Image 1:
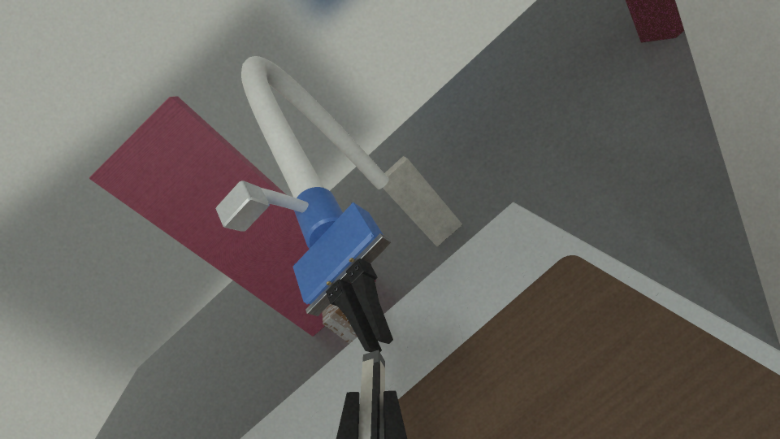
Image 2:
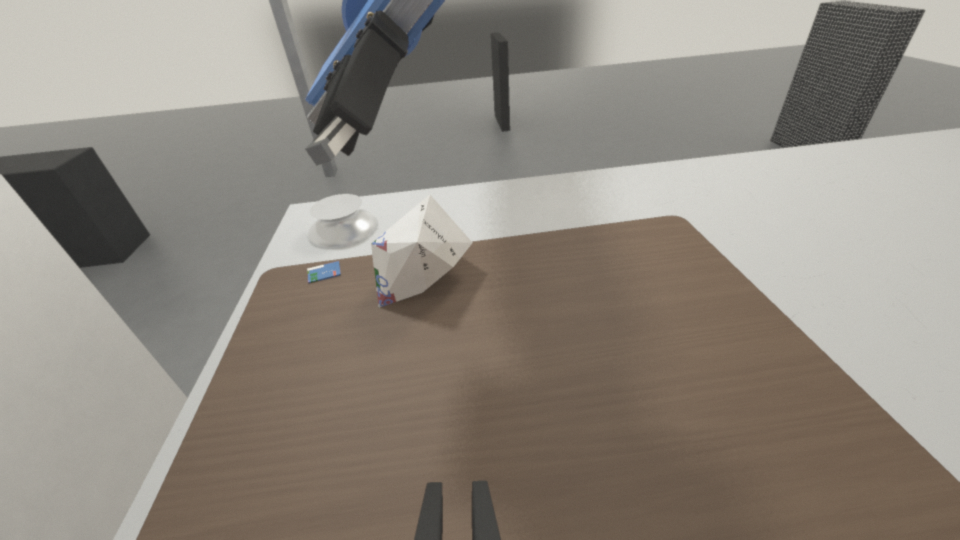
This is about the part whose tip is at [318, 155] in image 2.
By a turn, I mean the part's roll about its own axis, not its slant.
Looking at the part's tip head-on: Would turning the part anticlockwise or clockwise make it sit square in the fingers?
Anticlockwise

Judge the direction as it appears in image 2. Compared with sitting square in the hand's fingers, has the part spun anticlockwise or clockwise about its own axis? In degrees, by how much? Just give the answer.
24 degrees clockwise

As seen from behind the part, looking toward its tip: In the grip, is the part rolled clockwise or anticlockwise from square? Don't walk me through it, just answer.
Anticlockwise
